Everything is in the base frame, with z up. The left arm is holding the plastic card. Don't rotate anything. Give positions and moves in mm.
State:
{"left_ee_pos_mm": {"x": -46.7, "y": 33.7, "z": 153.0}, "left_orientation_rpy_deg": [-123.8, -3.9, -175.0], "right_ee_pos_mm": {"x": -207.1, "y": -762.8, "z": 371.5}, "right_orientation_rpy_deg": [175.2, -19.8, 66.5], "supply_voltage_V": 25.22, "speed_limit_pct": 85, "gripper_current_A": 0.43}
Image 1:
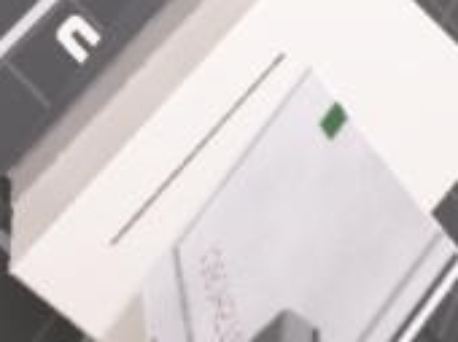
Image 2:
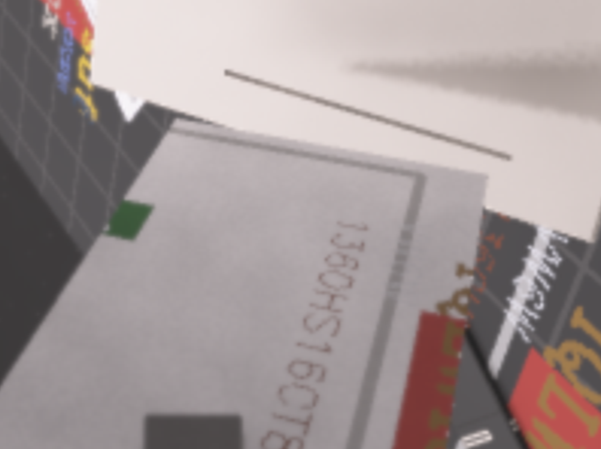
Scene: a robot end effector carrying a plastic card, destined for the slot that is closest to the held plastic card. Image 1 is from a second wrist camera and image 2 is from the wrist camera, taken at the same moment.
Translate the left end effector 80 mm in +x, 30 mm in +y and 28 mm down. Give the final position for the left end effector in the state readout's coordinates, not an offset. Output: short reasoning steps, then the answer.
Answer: Now at {"x": -46.7, "y": 33.7, "z": 153.0}
Move by {"x": 80.0, "y": 30.0, "z": -28.0}
x: -46.7 + 80.0 = 33.3
y: 33.7 + 30.0 = 63.7
z: 153.0 - 28.0 = 125.0
Final answer: {"x": 33.3, "y": 63.7, "z": 125.0}
